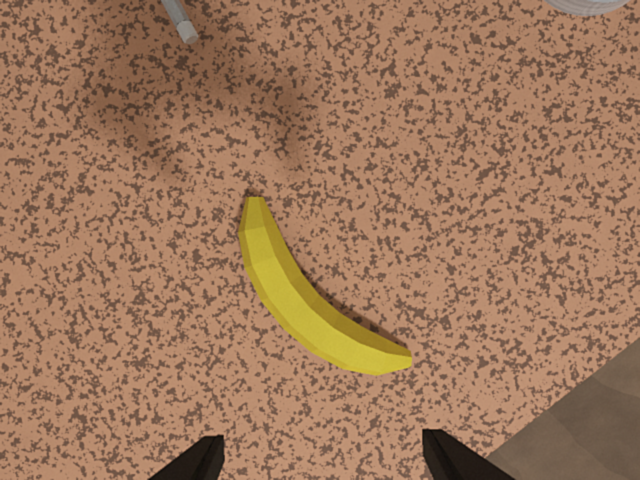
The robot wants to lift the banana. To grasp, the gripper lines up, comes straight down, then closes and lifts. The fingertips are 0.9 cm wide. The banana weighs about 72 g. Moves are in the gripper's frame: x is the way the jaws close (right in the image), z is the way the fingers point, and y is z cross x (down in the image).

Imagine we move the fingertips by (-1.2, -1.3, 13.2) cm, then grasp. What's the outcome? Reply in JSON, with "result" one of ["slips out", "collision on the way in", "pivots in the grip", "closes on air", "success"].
{"result": "slips out"}
